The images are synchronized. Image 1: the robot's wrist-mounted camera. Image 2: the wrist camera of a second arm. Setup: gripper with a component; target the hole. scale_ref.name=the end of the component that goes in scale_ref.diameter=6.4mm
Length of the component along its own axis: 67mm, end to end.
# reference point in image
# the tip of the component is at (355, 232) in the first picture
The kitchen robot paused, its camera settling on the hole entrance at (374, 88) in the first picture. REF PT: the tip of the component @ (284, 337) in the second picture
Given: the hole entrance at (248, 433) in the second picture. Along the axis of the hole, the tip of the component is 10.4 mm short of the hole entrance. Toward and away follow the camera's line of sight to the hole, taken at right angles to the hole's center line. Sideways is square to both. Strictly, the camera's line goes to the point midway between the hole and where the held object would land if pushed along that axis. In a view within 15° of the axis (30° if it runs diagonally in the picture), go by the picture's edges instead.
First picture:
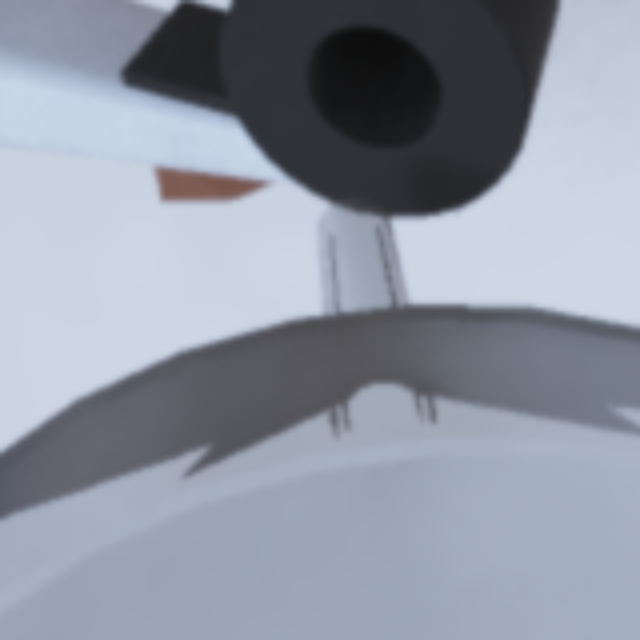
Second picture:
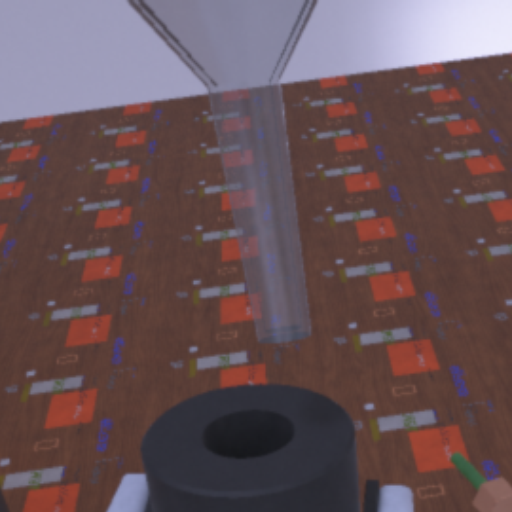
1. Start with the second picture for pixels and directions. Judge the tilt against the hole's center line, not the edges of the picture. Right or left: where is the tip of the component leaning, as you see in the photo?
right

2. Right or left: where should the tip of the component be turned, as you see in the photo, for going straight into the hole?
left
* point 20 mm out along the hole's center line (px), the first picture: (316, 257)
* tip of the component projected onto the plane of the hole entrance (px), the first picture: (383, 147)
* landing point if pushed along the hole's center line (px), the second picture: (294, 431)
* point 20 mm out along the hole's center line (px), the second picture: (222, 242)

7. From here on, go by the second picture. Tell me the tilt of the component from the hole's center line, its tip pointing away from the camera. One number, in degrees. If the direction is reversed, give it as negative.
-16
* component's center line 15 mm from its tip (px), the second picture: (258, 172)
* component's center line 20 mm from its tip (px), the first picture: (380, 395)

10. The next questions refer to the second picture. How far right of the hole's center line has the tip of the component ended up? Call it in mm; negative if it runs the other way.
4.7

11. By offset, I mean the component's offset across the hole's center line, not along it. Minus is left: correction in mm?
-4.7 mm
